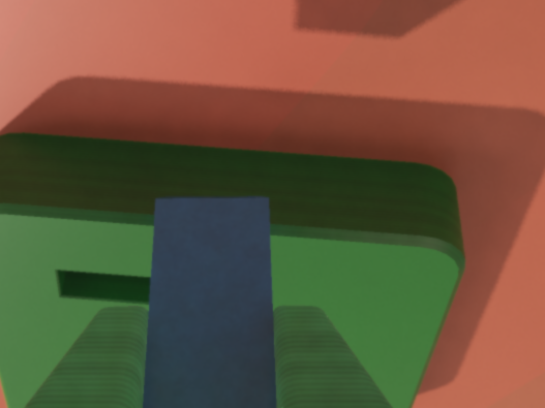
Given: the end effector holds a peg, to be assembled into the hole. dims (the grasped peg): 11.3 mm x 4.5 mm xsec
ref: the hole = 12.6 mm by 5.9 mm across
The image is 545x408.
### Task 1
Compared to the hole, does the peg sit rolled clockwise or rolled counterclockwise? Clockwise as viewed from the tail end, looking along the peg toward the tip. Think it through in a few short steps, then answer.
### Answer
Across its tip, its midline runs from [163, 206] to [261, 205]
Matched to the hole, that would run from [163, 204] to [261, 207]
So it's rolled about 3° counterclockwise
Answer: counterclockwise
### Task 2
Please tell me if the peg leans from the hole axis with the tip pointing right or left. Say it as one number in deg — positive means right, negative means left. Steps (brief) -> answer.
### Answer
Tip at [212, 206]
10 mm back along its center line: [211, 294]
If it were straight, that would be at [204, 294]
The difference has a component of 7.0 px right
At about 10.6 px/mm, that's 7.0 / 10.6 = 0.7 mm
Its tail end leans asin(0.7 / 10) = 4° that way, so its tip points left
Answer: -4
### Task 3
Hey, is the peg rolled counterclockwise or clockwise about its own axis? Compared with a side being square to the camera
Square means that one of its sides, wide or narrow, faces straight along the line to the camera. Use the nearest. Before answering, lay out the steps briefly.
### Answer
Across its tip, its midline runs from [163, 206] to [261, 205]
Square to the camera, that would run from [163, 205] to [261, 206]
So it's rolled about 2° counterclockwise
Answer: counterclockwise
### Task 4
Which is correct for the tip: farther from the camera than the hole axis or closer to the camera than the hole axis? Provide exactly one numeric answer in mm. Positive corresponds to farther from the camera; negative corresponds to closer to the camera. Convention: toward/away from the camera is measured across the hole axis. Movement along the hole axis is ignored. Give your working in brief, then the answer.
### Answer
Tip at [212, 206], hole at [111, 288]
Gap along the axis ≈ 2.5 mm
Pushed straight in, it lands at [214, 186]
Its miss has a component of 113.4 px closer to the camera
Scale that way ≈ 4.99 px/mm
Offset = 113.4 / 4.99 = 22.7 mm
Answer: -22.7
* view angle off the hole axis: 60 deg
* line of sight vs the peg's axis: 55 deg
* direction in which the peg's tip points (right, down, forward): [0.01, -0.69, 0.72]
